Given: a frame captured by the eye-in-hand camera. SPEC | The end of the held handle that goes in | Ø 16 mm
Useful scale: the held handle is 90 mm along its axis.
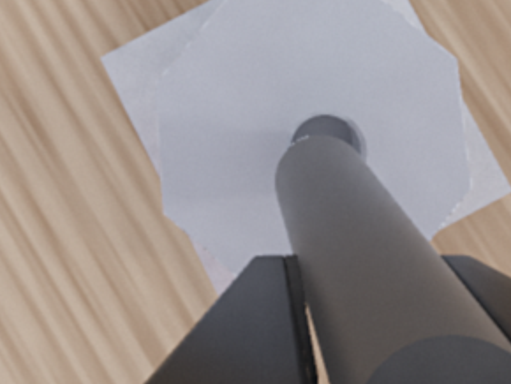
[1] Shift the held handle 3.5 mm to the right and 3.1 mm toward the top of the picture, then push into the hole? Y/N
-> Yes. It's already straight, so go ahead.
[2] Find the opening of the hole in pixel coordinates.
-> (326, 151)
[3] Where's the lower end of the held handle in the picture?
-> (313, 167)
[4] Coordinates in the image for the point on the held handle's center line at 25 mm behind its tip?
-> (330, 201)
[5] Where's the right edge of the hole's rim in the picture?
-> (362, 151)
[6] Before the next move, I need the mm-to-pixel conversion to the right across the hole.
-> 4.1
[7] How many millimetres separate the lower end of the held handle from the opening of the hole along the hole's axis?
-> Can't tell exactly from nearly end-on: about 0 to 6 mm. A look from the side would help.
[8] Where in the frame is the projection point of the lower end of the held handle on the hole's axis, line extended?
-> (328, 154)
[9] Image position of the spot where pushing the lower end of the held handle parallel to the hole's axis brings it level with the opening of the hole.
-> (312, 164)
